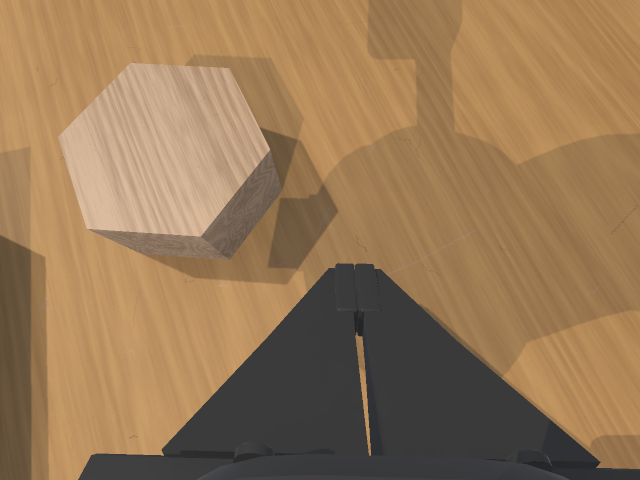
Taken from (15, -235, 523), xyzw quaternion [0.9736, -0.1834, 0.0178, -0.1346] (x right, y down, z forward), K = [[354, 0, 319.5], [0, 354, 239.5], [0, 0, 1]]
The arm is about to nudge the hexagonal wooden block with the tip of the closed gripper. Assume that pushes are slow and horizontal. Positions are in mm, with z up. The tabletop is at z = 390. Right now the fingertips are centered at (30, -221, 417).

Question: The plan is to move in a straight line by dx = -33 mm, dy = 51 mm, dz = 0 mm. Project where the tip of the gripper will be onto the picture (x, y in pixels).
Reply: (202, 170)

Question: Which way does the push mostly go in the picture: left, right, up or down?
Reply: left

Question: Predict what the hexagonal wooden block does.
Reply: It slides along with almost no turn.
